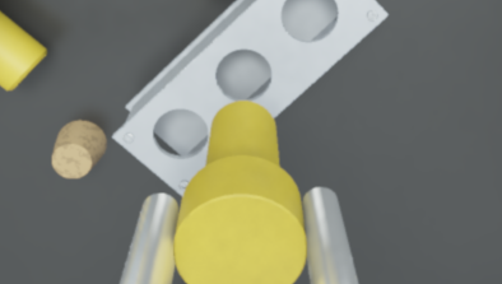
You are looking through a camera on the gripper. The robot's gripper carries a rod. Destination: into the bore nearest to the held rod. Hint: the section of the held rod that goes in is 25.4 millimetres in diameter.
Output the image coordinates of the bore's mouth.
(243, 75)
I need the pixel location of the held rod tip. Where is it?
(243, 128)
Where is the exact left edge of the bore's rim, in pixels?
(215, 77)
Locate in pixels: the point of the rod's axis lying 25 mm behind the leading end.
(242, 164)
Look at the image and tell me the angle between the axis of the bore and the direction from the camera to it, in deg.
22
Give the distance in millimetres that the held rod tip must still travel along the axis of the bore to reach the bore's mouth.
36.3 mm
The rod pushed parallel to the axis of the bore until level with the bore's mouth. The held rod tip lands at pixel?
(241, 91)
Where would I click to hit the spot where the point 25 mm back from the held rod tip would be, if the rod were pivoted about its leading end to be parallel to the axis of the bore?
(244, 161)
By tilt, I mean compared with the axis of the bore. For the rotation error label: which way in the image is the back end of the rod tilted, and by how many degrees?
Left, 2°
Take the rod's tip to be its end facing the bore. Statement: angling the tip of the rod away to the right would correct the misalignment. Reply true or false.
false
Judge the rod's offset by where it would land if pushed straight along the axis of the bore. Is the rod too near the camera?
No
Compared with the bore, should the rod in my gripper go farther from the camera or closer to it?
It should go closer to the camera.
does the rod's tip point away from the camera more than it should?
no
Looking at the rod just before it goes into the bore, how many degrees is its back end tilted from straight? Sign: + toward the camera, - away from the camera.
-2°
